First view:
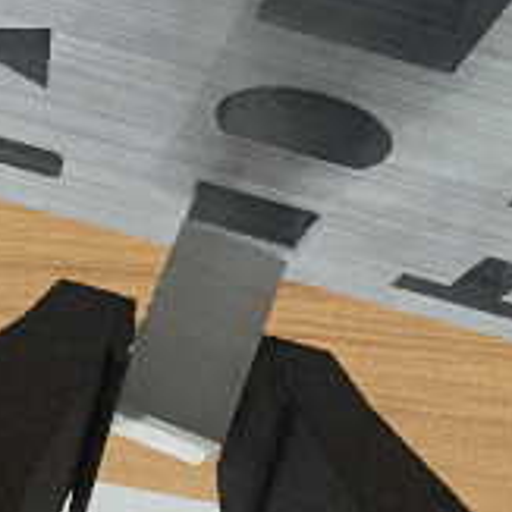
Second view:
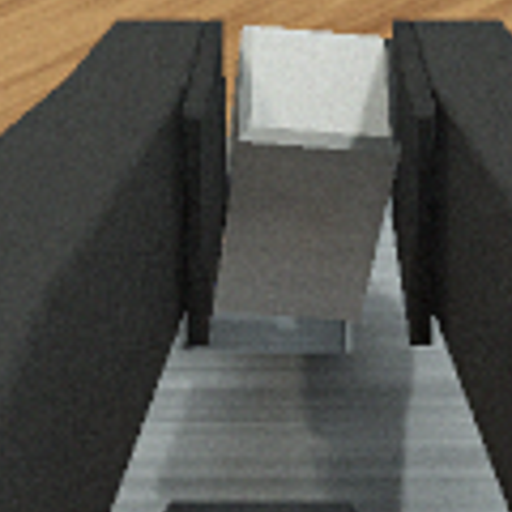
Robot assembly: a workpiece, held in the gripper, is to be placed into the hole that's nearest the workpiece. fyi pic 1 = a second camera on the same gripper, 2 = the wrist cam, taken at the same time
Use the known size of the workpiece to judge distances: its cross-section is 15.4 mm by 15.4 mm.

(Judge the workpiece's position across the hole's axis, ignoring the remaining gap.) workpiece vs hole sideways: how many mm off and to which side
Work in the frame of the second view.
2.2 mm, right
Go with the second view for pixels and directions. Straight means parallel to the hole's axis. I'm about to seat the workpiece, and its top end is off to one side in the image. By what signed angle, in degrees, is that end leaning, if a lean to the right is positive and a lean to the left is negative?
7°
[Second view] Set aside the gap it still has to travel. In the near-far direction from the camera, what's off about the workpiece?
It's too near the camera.
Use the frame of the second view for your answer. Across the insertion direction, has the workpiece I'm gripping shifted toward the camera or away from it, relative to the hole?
It has shifted toward the camera.
